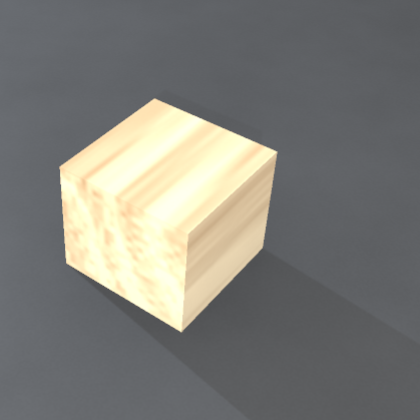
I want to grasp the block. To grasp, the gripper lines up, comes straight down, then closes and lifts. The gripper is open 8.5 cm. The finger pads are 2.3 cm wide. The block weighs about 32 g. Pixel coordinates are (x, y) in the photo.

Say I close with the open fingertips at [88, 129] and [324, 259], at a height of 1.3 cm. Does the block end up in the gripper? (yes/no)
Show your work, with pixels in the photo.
Way in: clear.
The fingers overlap it by 2.2 cm from their tips.
Width at the pads: 4.0 cm
Once gripped, the pads press on it head-on.
Weight: about 32 g
Center of mass: [167, 209], 1.5 cm horizontally from the middle of where it's gripped
The pads can hold that.
Answer: yes
